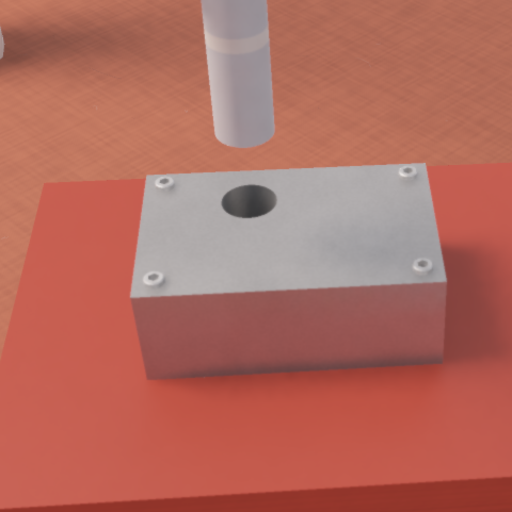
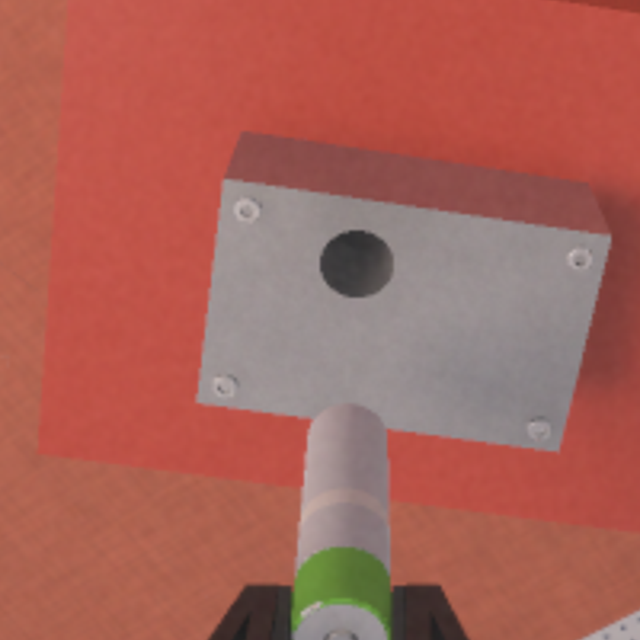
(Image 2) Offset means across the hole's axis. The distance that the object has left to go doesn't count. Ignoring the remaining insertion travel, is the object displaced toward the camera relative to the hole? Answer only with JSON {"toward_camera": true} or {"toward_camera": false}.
{"toward_camera": false}
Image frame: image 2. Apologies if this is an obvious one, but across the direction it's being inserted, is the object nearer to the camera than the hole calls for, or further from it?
further
